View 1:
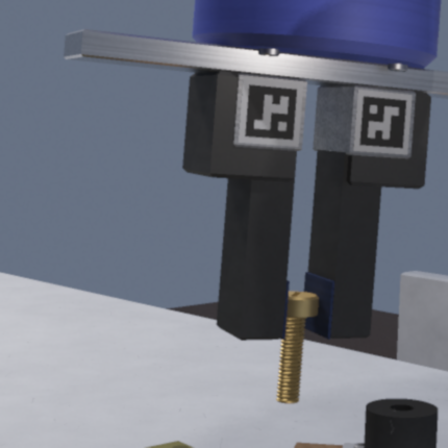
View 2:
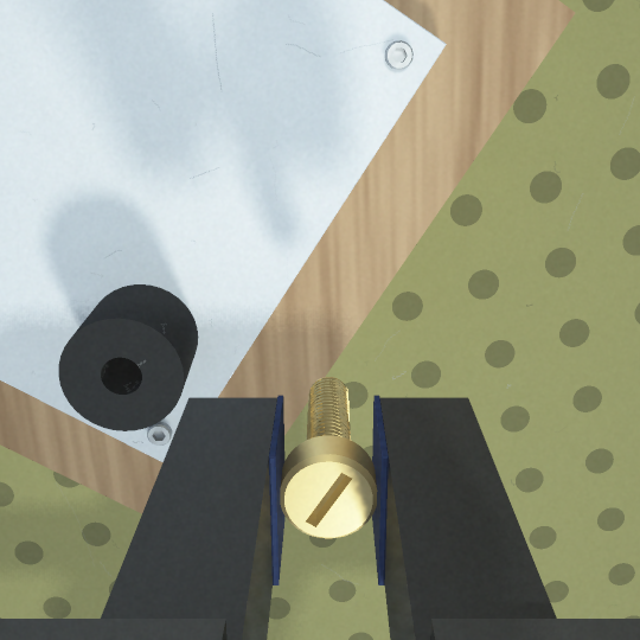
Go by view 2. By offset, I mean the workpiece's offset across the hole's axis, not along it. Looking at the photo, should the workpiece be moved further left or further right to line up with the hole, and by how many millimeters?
Further left, 31.1 mm

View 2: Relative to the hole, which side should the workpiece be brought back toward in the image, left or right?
Left

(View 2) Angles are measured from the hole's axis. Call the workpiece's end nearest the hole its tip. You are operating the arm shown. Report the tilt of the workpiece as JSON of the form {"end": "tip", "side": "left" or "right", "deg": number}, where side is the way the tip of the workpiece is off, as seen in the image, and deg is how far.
{"end": "tip", "side": "right", "deg": 2.2}
